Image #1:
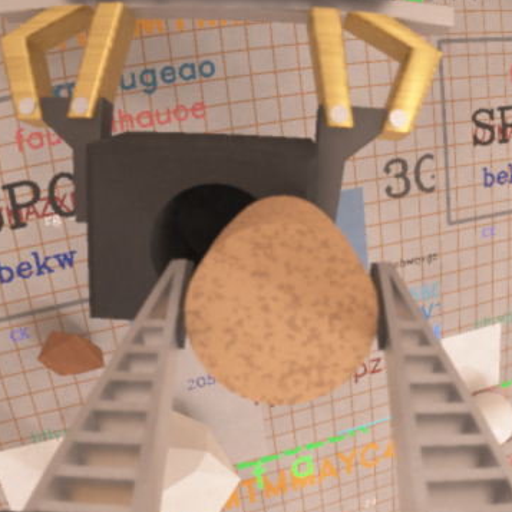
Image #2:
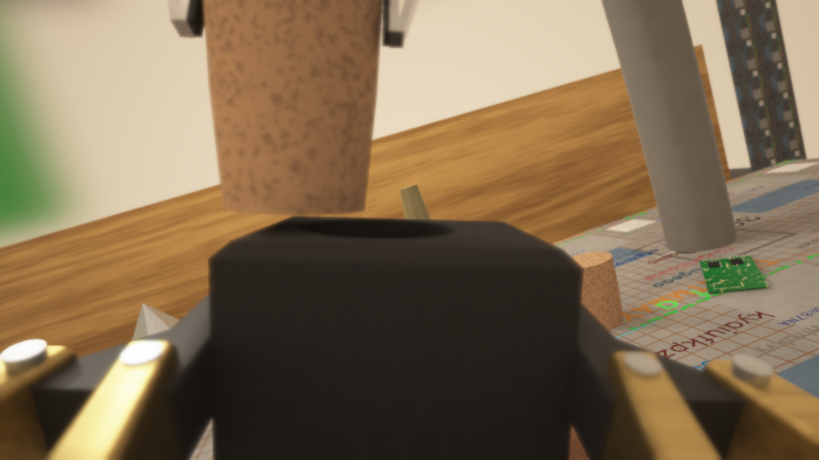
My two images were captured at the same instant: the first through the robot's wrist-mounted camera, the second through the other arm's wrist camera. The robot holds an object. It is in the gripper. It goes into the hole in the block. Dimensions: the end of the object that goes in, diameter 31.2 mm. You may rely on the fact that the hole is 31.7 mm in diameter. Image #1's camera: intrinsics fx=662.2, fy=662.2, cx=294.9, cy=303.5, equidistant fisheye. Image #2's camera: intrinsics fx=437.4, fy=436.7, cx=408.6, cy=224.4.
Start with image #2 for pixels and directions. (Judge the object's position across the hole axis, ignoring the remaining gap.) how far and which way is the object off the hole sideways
16.1 mm left
